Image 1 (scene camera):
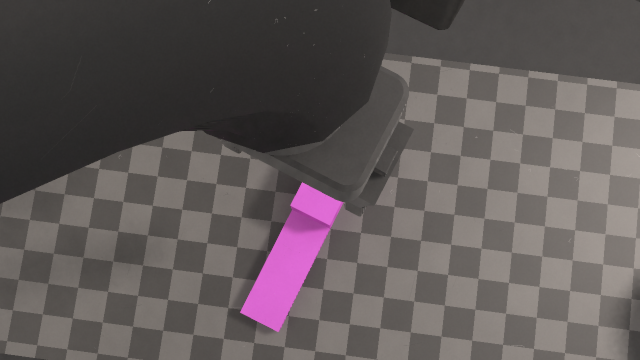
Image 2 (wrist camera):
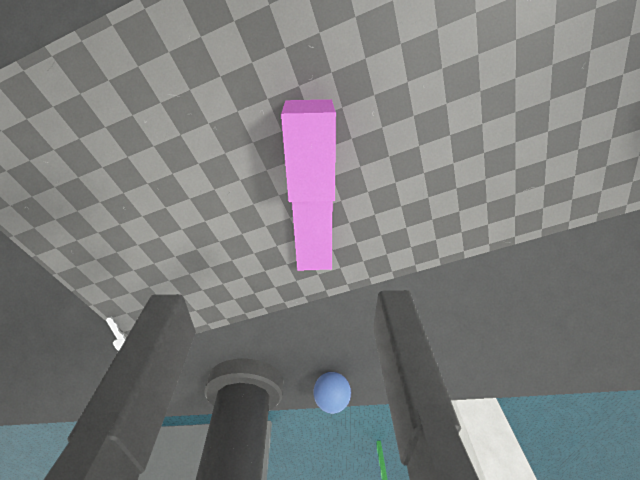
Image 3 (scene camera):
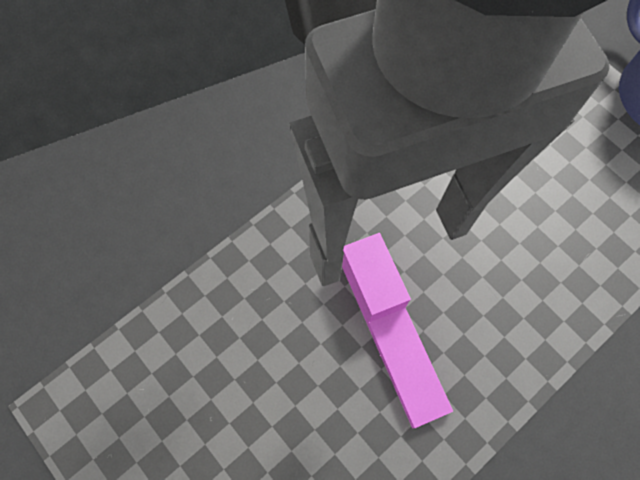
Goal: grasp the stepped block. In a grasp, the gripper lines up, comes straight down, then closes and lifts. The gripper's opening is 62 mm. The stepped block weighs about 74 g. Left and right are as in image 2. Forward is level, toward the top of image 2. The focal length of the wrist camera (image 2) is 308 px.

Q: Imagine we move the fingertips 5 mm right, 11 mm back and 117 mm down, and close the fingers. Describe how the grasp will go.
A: It's held firmly, and lifts cleanly.

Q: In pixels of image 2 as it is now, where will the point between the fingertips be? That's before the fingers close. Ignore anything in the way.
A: [304, 189]

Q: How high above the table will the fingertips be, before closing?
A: 23 mm

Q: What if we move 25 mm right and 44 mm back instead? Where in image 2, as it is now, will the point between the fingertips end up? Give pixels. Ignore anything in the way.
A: [350, 382]

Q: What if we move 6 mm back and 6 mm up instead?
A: [283, 336]
